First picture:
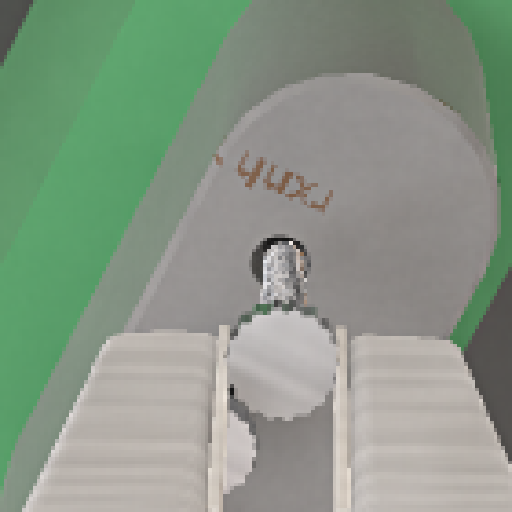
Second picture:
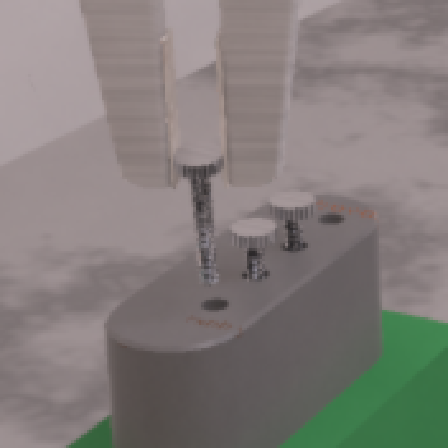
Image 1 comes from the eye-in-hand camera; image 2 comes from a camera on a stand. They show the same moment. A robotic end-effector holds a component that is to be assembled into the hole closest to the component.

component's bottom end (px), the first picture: (284, 262)
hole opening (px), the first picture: (280, 263)
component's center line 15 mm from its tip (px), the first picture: (283, 333)
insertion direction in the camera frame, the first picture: [-0.01, -0.23, 0.97]
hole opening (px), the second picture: (215, 304)
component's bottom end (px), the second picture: (208, 280)
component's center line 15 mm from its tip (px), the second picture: (201, 190)
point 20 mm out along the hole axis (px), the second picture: (207, 177)
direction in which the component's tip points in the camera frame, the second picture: [0.05, 0.90, 0.43]
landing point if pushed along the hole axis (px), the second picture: (210, 312)
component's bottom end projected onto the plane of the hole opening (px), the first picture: (285, 230)

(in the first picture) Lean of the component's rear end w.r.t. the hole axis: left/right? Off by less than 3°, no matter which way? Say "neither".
neither

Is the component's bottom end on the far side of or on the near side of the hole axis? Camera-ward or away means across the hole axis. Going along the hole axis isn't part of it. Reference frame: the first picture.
near side

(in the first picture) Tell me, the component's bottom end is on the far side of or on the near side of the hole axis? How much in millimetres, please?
3 mm to the near side

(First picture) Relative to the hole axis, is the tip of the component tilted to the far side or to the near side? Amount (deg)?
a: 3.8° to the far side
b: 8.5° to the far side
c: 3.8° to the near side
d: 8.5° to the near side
b

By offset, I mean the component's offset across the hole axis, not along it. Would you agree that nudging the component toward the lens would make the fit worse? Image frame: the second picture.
Yes
